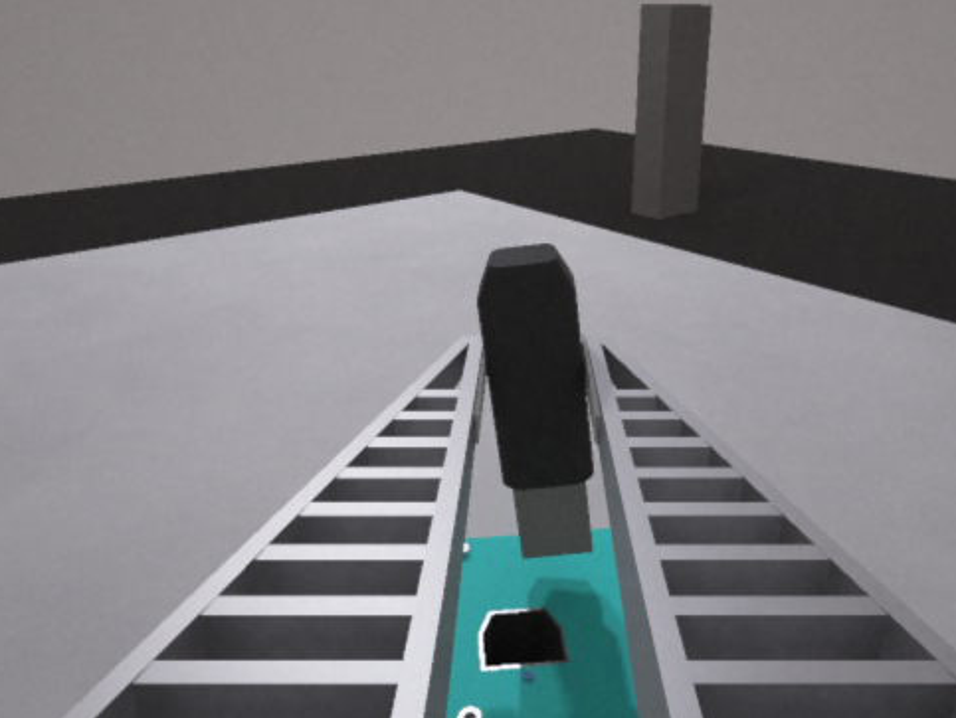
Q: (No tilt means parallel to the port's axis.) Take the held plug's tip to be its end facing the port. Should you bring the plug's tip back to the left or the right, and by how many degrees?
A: The left, 7°
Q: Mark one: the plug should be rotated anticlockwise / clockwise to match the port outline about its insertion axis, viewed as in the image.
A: anticlockwise
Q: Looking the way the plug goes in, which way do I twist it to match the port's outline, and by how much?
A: Counterclockwise, 7°
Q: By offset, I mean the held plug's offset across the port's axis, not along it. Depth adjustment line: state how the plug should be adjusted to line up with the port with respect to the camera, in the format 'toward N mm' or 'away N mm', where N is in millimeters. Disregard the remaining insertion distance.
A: toward 17.4 mm
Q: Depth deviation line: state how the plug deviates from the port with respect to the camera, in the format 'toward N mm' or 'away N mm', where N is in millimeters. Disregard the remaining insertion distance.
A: away 17.4 mm
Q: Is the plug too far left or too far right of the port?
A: right
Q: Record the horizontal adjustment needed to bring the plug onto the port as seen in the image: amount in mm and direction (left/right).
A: 6.5 mm left
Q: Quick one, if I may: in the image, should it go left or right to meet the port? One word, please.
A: left
